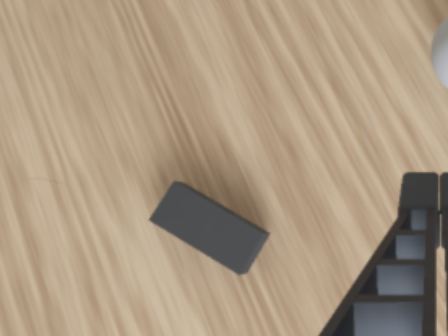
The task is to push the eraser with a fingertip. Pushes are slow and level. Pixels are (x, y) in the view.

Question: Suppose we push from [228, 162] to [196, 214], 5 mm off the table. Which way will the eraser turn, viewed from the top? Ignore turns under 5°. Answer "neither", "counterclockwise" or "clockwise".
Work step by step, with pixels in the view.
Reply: In the view, it goes mostly down.
The center of mass is at [210, 226].
The push's line passes left of the center of mass.
Pushing down, left of the center of mass, turns it counterclockwise.
Answer: counterclockwise
